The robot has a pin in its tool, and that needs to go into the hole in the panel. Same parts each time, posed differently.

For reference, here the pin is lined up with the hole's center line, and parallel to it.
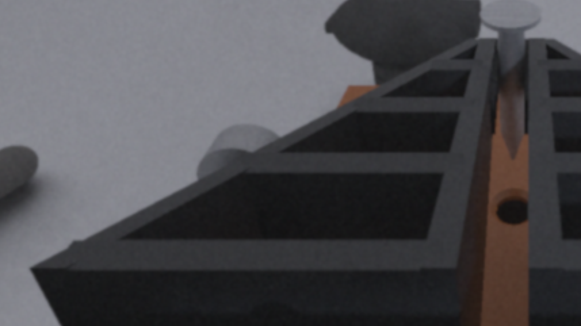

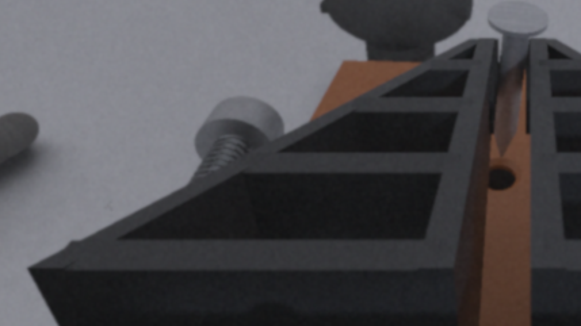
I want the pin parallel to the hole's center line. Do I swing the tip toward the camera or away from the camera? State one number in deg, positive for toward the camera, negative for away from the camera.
2
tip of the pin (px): (501, 155)
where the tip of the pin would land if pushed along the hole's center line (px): (501, 199)
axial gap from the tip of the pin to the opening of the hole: 12 mm

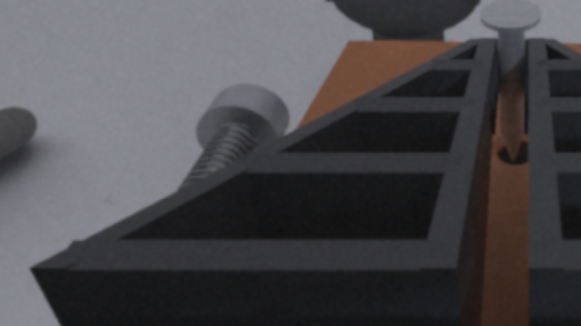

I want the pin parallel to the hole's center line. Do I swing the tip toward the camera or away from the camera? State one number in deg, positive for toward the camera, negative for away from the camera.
0
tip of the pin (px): (513, 158)
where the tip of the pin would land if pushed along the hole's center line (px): (513, 162)
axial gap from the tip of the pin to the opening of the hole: 1 mm

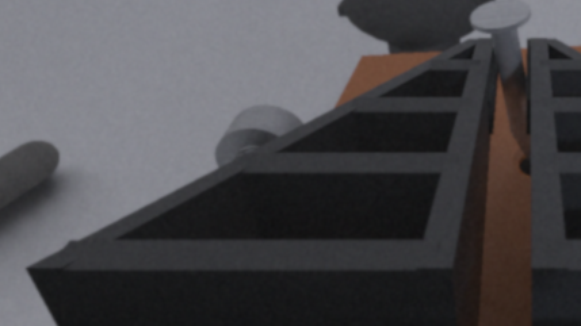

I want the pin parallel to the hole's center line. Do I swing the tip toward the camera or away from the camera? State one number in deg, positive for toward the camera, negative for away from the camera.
0
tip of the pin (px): (528, 158)
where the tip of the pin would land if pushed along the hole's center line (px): (528, 158)
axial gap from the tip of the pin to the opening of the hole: 0 mm

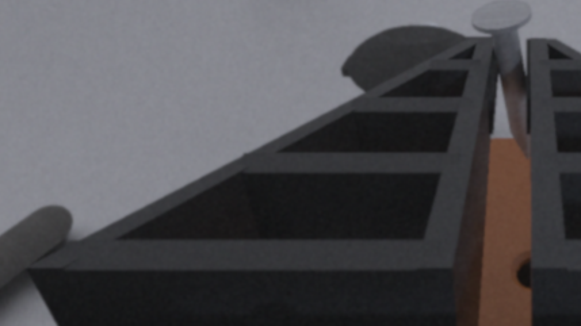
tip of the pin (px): (527, 157)
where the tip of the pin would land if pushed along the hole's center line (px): (534, 253)
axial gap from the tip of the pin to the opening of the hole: 27 mm

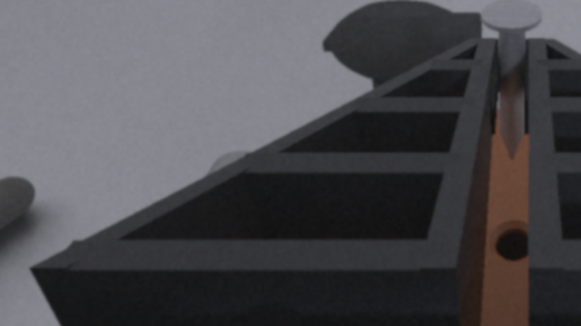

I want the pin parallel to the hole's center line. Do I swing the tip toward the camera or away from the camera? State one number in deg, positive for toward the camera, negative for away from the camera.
0
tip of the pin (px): (512, 158)
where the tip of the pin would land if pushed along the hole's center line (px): (515, 213)
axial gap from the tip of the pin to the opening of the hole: 15 mm

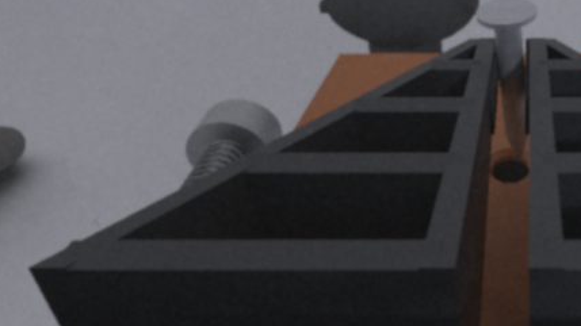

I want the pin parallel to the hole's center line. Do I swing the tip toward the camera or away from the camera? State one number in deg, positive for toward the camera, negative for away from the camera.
-2
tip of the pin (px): (519, 160)
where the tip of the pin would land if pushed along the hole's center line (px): (519, 164)
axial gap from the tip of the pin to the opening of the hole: 1 mm

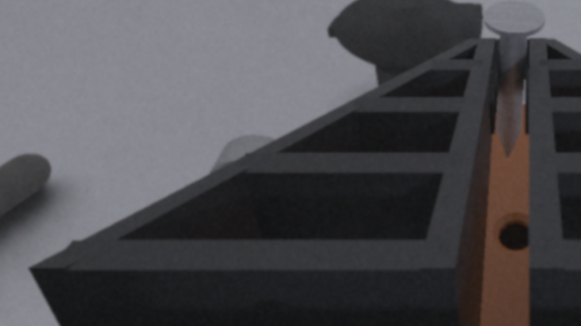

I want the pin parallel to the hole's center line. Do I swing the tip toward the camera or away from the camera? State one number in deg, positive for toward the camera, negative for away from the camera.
0
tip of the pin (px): (507, 156)
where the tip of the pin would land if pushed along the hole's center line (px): (509, 225)
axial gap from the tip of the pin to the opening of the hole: 20 mm
